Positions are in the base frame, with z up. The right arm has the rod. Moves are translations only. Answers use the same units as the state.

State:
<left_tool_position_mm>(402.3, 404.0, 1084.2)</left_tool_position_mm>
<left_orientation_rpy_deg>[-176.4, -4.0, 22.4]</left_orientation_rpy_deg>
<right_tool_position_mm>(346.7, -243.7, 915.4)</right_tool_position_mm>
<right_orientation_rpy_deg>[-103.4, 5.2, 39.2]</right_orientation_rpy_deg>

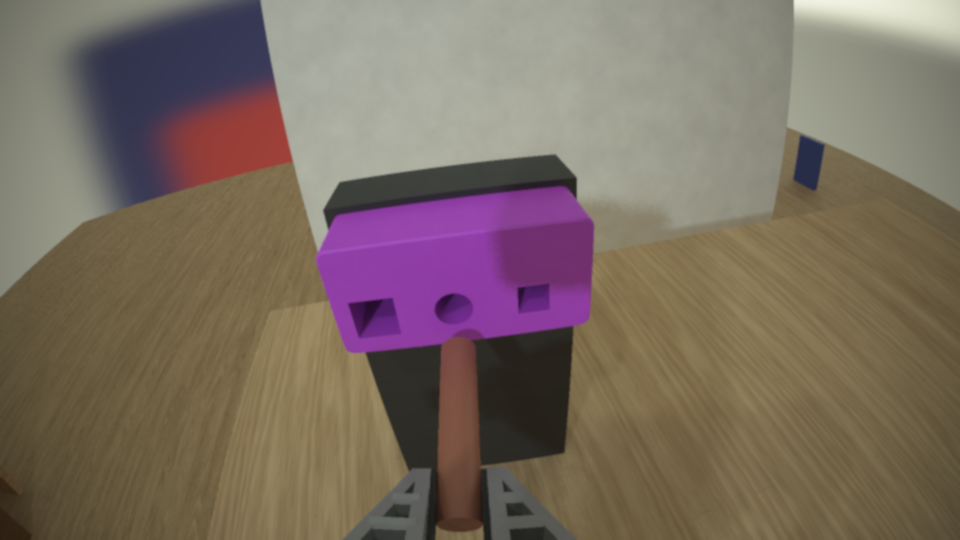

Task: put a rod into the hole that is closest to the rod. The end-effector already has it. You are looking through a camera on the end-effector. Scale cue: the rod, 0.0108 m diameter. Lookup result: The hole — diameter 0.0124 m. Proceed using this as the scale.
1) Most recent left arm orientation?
[-176.4, -4.0, 22.4]
